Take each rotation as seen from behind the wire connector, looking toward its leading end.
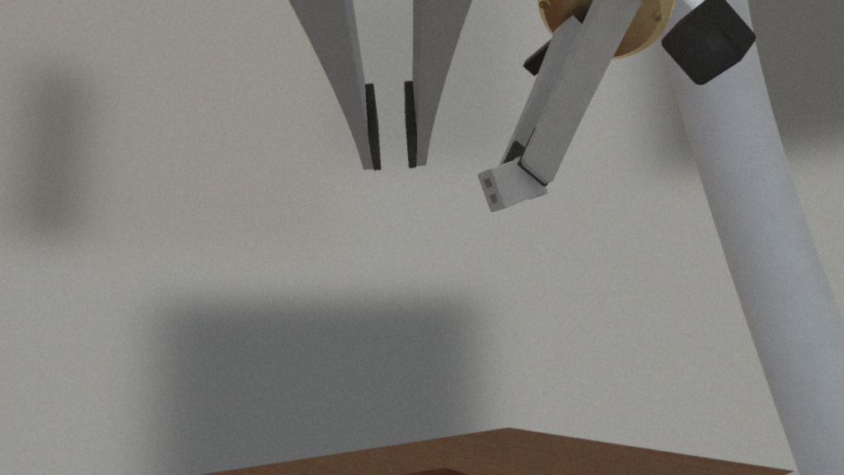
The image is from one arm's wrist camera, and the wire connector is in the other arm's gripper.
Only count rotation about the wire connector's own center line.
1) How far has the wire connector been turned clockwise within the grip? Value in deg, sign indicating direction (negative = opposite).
-8

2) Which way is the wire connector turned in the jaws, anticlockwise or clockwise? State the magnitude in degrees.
anticlockwise, 8 deg
